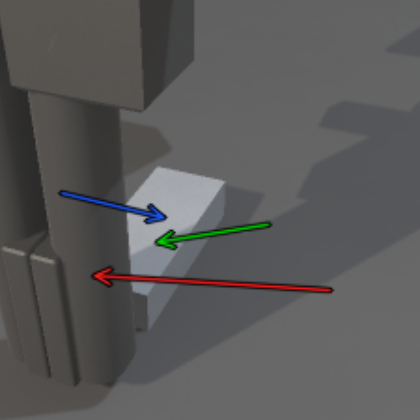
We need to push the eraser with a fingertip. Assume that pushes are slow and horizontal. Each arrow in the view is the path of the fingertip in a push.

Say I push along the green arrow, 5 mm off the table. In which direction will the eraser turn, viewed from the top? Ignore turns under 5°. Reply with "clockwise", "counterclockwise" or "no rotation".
counterclockwise
